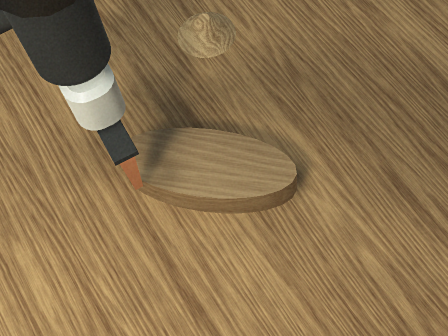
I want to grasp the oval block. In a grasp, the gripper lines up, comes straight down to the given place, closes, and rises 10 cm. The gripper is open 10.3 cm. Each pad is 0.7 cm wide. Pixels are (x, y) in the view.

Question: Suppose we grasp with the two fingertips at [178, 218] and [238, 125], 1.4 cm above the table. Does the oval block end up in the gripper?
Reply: Yes.
